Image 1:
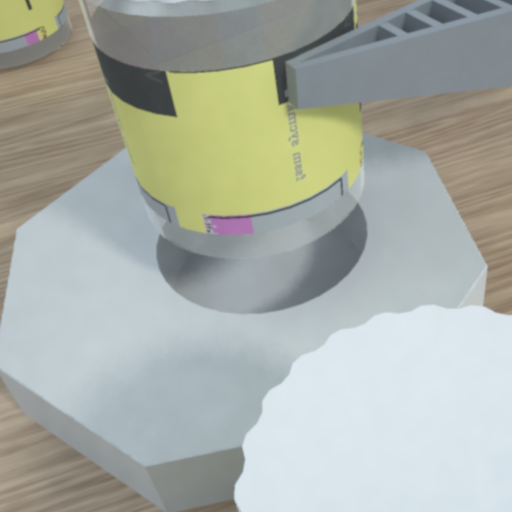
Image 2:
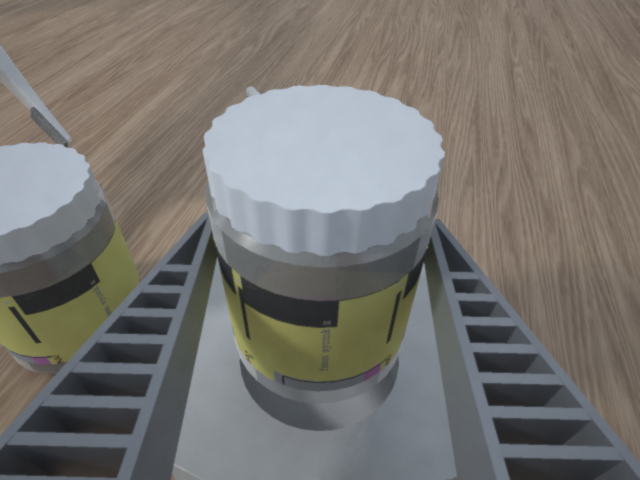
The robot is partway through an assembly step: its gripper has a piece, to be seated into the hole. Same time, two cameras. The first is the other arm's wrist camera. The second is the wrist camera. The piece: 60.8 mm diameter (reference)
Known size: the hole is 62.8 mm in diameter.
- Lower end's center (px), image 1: [255, 188]
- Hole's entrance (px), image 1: [261, 234]
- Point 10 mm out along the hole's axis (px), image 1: [256, 208]
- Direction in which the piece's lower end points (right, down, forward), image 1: [0.10, 0.72, 0.69]
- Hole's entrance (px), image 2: [319, 351]
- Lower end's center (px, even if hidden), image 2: [318, 326]
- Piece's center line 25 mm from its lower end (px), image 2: [320, 282]
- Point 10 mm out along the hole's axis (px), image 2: [320, 337]
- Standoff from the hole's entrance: 17.5 mm
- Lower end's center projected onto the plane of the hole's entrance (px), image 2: [318, 352]
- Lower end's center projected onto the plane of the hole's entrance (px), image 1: [263, 234]
